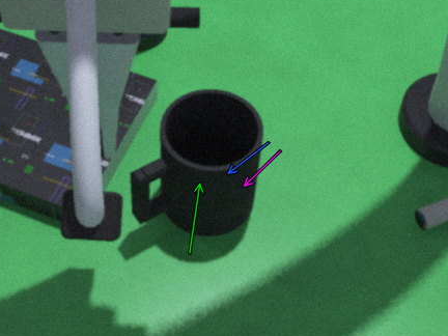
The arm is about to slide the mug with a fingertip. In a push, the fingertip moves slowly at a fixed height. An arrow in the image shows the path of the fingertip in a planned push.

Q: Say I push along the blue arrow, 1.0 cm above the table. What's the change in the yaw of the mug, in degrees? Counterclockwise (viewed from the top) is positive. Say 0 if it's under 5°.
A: 0
